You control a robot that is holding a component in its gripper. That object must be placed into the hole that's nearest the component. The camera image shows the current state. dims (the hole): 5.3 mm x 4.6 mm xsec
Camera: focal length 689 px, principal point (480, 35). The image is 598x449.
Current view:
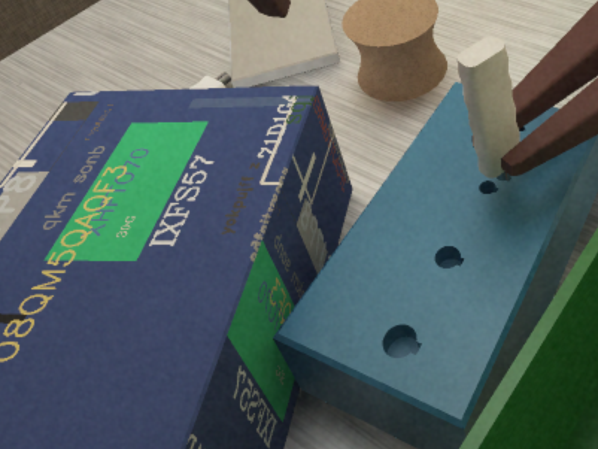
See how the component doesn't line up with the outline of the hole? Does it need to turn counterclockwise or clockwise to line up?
counterclockwise

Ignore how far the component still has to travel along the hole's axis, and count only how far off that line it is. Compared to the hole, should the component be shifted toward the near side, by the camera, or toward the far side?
Toward the far side, 3.4 mm.

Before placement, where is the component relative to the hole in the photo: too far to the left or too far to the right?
It's too far to the right.

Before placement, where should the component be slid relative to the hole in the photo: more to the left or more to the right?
It should be slid more to the left.

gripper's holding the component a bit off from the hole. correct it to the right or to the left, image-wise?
to the left

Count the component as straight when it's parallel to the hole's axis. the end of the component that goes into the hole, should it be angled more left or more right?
left
